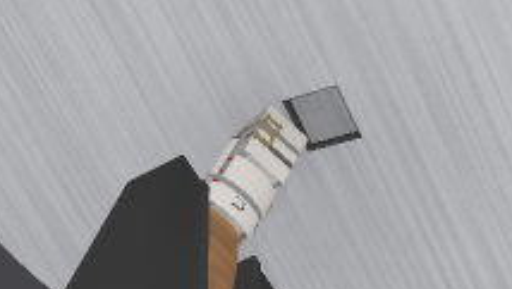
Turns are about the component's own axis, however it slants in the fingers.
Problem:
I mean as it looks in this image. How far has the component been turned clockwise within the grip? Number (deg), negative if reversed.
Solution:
-21
